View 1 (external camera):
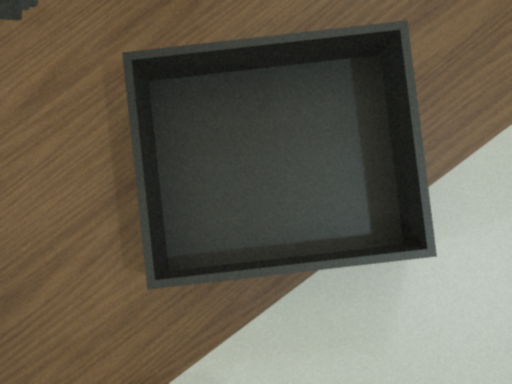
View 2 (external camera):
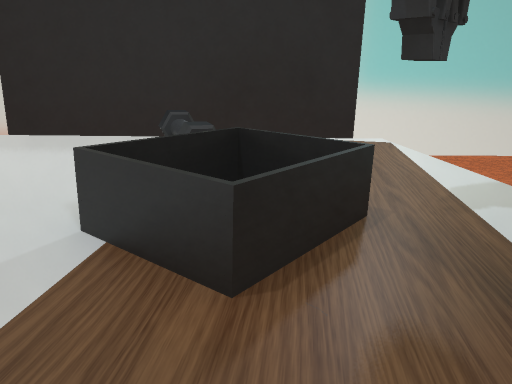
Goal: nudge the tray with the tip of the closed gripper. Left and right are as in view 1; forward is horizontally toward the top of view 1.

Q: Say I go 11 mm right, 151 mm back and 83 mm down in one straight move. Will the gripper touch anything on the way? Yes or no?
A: No
